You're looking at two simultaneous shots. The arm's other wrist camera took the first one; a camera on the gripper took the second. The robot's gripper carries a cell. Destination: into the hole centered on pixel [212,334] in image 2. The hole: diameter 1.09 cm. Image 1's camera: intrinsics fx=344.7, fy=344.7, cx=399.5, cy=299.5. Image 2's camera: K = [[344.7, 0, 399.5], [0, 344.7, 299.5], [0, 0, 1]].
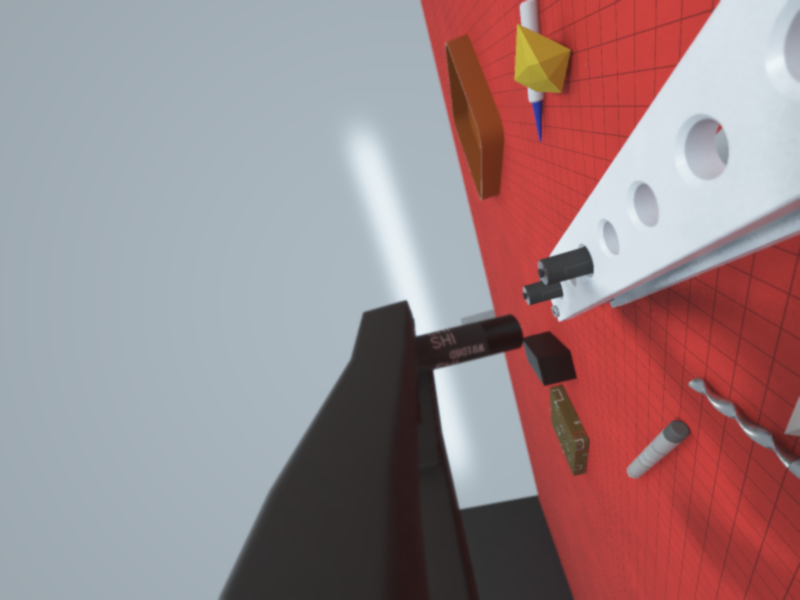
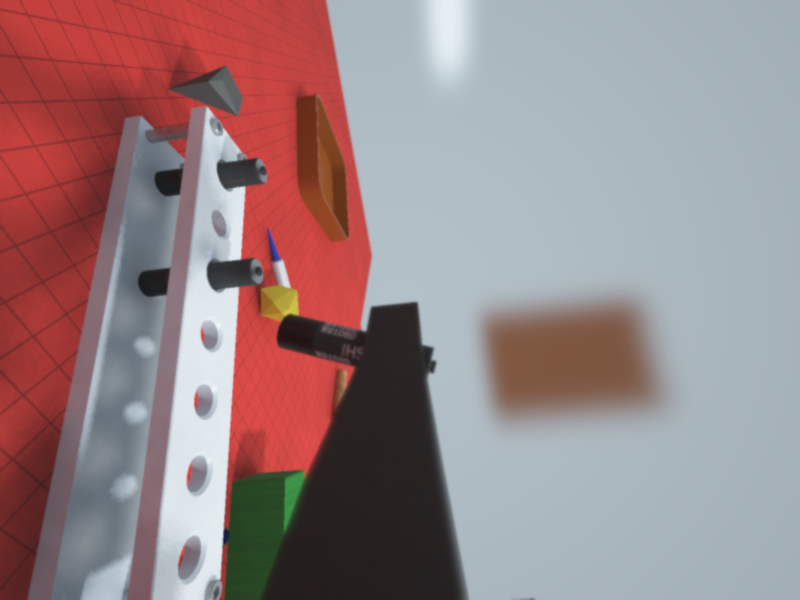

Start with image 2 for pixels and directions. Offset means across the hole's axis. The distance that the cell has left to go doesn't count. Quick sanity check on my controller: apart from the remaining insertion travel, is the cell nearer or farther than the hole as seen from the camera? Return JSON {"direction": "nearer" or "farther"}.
{"direction": "nearer"}
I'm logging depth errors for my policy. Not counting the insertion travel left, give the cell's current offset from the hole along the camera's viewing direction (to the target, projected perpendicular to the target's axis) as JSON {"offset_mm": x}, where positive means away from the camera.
{"offset_mm": -21.5}
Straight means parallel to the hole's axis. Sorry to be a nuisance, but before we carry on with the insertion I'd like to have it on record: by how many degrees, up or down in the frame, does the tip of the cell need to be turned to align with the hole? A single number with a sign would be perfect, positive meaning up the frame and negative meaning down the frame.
-18°
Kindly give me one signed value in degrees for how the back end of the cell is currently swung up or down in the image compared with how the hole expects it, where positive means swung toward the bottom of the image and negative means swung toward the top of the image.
+18°
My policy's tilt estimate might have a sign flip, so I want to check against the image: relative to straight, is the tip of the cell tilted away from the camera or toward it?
The tip is tilted away from the camera.
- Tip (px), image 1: (514, 331)
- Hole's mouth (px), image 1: (607, 239)
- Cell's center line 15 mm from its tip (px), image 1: (467, 342)
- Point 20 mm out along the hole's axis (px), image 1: (542, 258)
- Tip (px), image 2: (285, 330)
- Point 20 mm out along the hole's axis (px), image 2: (265, 328)
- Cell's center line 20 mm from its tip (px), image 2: (348, 346)
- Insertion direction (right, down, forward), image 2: [-0.99, 0.11, 0.06]
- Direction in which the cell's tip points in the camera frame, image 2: [-0.96, -0.21, 0.16]
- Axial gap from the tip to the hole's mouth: 0.0361 m
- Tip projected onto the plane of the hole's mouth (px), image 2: (169, 342)
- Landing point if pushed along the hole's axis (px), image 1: (644, 297)
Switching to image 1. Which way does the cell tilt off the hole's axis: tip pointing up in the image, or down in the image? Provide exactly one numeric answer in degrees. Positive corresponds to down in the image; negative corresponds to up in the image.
3
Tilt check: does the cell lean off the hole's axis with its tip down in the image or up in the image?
Down
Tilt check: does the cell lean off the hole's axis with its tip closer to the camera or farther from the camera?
Farther
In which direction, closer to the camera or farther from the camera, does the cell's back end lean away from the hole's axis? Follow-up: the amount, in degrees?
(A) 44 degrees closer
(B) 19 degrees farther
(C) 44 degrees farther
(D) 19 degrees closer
D
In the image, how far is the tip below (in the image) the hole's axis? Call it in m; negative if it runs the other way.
0.0192
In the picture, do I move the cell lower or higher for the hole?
Move it higher in the picture.
